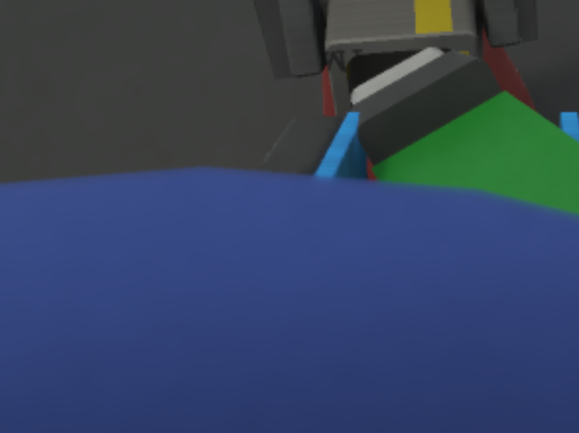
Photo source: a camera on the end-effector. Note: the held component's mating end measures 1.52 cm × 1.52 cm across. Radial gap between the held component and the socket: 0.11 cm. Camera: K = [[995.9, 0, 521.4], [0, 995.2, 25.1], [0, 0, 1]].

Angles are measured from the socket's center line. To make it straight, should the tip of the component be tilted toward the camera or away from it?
The tip should be tilted 28° toward the camera.

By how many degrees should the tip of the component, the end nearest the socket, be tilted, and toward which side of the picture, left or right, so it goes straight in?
10° to the right

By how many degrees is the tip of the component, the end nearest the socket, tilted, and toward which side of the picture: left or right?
10° to the left

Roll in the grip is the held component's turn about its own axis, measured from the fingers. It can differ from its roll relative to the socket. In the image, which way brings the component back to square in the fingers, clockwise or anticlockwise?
clockwise

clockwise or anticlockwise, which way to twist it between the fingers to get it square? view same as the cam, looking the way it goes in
clockwise

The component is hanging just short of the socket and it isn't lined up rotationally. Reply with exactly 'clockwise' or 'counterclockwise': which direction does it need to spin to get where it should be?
clockwise

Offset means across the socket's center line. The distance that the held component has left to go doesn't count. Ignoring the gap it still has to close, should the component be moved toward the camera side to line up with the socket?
No

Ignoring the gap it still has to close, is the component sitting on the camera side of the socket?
Yes
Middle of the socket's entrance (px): (406, 95)
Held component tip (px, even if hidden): (415, 110)
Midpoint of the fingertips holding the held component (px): (463, 156)
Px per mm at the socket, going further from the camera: 5.0
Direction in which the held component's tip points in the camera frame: [-0.28, -0.12, 0.95]
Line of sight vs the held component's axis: 16°
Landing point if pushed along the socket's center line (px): (414, 89)
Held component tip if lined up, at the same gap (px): (407, 116)
